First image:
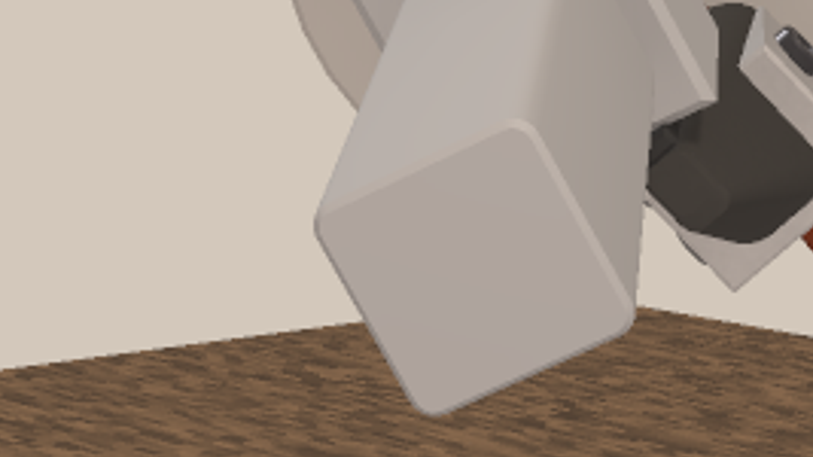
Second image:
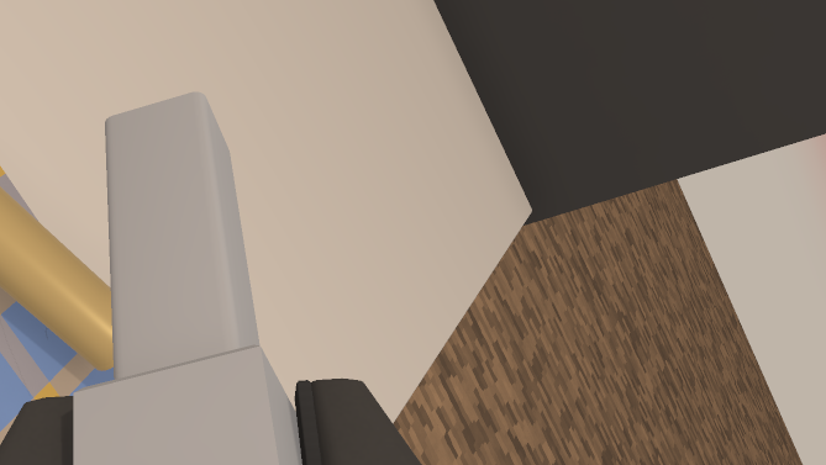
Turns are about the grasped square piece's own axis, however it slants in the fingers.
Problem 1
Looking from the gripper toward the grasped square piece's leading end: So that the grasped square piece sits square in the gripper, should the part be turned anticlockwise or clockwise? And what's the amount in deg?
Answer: 16° clockwise
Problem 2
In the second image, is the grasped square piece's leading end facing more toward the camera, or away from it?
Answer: away
